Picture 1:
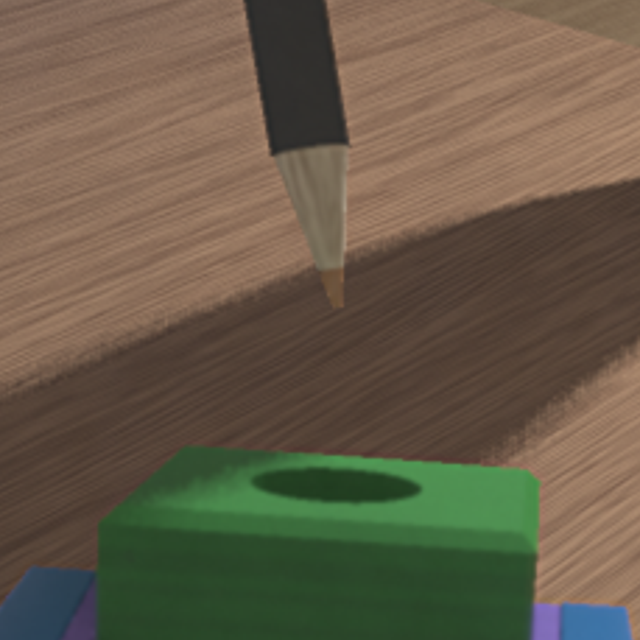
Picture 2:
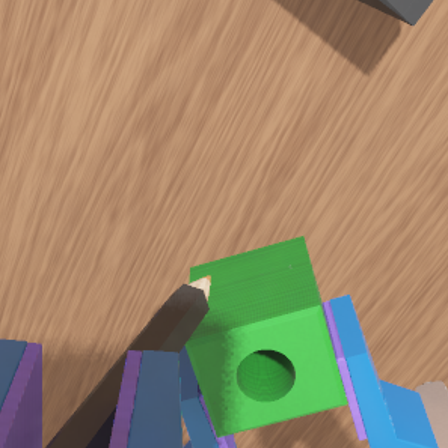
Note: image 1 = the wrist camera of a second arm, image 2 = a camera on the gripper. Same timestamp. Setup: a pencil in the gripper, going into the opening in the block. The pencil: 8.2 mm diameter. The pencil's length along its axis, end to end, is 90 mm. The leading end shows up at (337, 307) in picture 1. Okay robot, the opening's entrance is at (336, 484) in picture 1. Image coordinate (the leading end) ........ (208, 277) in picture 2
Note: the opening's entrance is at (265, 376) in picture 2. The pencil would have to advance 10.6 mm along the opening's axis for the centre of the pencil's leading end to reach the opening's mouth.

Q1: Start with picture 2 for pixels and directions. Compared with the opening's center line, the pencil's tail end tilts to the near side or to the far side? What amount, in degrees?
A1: near side, 2 degrees
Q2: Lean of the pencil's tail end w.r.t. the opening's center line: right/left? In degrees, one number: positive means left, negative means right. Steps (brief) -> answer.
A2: Leading end at (208, 277)
50 mm back along its center line: (129, 381)
If it were straight, that would be at (204, 392)
The difference has a component of 75.2 px left
At about 6.29 px/mm, that's 75.2 / 6.29 = 12.0 mm
Its tail end leans asin(12.0 / 50) = 14° that way, so its leading end points right
So: 14
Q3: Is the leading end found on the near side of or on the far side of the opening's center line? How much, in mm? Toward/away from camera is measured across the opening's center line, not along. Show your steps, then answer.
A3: Picture 2: leading end at (208, 277), opening at (265, 376)
Picture 1: leading end at (337, 307), opening at (336, 484)
Let g be the gap along the axis, d the offset away from picture 2's camera, and s the offset to the right in picture 2
s ≈ -11.5 mm
In picture 2 it looks -21.3 mm out along the axis: 0.46 g + 0.89 d + 0.05 s = -21.3
In picture 1 it looks 16.8 mm out along the axis: 0.98 g - 0.2 d - 0.07 s = 16.8
Solving: g = 10.5 mm, d = -28.7 mm
So: near side, 28.7 mm
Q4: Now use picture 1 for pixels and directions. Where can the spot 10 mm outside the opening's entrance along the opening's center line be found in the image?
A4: (342, 359)
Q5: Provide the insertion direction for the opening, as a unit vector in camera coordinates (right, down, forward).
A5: [-0.08, 0.97, 0.22]
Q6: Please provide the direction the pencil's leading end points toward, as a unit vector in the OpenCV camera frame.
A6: [0.15, 0.98, 0.13]
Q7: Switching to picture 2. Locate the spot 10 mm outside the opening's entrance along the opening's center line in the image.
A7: (267, 397)
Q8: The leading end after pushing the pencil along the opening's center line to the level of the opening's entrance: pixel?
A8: (209, 259)
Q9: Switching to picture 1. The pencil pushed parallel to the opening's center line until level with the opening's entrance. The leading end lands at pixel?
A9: (332, 417)
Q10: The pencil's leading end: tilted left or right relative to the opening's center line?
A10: right
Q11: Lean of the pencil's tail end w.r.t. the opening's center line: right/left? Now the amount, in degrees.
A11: left, 12 degrees
